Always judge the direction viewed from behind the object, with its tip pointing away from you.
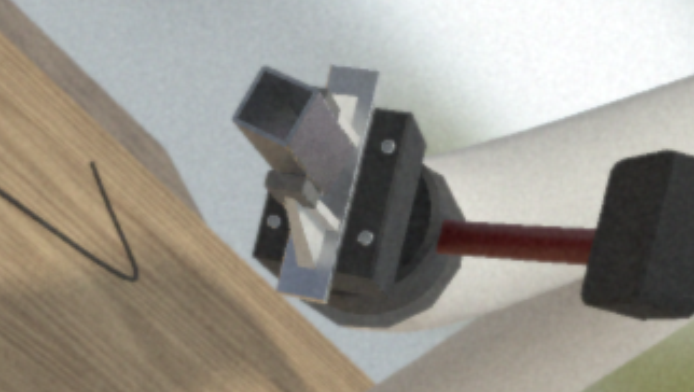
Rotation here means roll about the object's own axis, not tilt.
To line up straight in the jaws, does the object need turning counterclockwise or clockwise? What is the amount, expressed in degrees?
clockwise, 17 degrees

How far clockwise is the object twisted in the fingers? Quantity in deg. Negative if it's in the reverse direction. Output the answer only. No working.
-17
